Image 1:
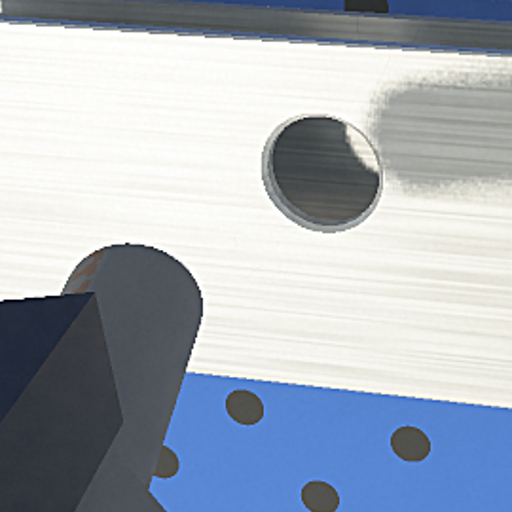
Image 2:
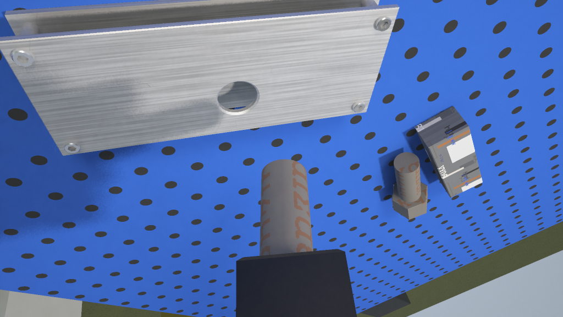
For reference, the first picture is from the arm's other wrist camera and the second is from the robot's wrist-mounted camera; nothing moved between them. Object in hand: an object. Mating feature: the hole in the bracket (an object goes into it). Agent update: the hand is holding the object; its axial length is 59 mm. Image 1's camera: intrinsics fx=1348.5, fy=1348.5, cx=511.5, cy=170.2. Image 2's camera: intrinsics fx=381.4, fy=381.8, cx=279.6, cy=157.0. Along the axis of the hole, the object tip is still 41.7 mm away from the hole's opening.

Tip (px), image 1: [134, 303]
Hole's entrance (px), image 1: [321, 173]
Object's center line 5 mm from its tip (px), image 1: [124, 326]
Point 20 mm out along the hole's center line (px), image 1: [271, 227]
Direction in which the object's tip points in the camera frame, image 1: [-0.05, -0.41, 0.91]
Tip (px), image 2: [284, 174]
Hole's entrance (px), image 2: [238, 98]
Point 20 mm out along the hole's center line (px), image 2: [247, 134]
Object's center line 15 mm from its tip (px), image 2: [285, 210]
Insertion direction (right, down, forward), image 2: [-0.25, -0.76, 0.61]
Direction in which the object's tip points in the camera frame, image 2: [-0.02, -0.73, 0.69]
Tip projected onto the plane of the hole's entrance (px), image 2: [257, 94]
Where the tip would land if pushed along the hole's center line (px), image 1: [266, 176]

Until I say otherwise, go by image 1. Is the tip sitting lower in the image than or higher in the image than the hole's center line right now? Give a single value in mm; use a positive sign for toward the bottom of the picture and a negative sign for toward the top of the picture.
1.0

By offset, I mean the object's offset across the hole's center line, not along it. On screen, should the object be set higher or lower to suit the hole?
higher

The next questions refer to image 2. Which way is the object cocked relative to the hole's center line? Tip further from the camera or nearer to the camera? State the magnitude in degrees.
7° further

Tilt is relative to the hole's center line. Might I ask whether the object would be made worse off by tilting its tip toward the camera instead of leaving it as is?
No
